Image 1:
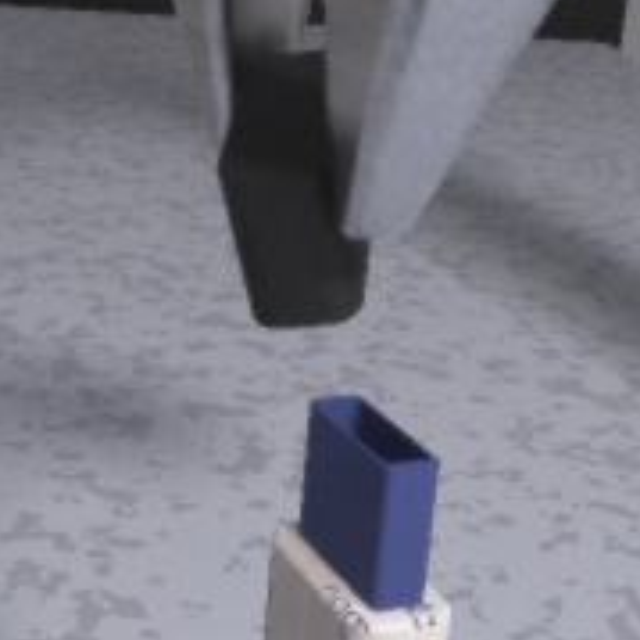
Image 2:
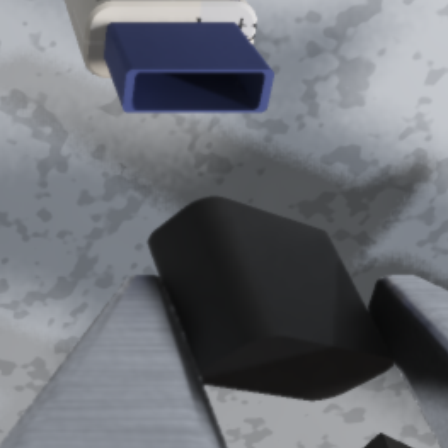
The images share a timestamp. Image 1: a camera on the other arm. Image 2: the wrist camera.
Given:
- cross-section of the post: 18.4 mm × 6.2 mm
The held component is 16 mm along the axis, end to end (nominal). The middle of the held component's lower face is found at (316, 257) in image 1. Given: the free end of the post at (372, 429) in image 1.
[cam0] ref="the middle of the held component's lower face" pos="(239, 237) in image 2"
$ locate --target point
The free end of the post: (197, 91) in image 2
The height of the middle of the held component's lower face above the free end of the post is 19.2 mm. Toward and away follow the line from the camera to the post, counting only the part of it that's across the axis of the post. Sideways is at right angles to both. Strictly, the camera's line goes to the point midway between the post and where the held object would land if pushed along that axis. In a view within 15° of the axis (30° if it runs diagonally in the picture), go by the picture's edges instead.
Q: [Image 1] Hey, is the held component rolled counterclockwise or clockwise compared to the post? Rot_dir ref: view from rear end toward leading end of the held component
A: Clockwise
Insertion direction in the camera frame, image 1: [-0.07, 0.94, 0.34]
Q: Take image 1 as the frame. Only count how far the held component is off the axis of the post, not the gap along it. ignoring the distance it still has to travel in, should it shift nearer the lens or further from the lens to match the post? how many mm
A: further from the lens, 5.0 mm
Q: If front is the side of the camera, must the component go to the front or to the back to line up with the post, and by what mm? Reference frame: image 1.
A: To the back, 5.0 mm.
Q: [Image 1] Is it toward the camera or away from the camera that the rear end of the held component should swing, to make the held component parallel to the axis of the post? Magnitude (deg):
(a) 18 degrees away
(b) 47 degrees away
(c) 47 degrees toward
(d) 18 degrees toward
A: a
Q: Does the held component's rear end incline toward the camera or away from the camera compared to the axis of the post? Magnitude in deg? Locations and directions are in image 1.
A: 18 degrees toward
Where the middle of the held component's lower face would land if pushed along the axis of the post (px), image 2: (196, 150)
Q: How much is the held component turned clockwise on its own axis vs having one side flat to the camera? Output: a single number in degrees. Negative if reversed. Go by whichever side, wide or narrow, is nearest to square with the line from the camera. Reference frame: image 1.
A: 12
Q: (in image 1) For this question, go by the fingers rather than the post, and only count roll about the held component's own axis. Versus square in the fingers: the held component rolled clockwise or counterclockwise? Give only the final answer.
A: Clockwise
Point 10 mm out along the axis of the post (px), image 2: (219, 130)
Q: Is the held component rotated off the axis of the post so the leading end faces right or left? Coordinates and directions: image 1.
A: Right
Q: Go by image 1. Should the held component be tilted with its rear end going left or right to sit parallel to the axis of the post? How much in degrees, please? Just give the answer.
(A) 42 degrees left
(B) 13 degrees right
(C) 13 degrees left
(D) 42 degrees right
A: B
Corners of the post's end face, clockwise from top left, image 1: (306, 398), (358, 393), (443, 462), (388, 469)
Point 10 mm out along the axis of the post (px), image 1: (381, 337)
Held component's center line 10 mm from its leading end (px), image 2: (275, 318)
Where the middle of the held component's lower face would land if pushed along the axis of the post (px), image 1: (301, 442)
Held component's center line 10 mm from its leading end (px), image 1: (298, 167)
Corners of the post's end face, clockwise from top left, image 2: (126, 69), (275, 69), (266, 113), (121, 113)
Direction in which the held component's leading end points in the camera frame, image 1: [0.20, 0.78, 0.59]
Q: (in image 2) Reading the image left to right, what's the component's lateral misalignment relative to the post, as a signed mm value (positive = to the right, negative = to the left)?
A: -3.5 mm
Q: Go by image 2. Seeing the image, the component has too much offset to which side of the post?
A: The left
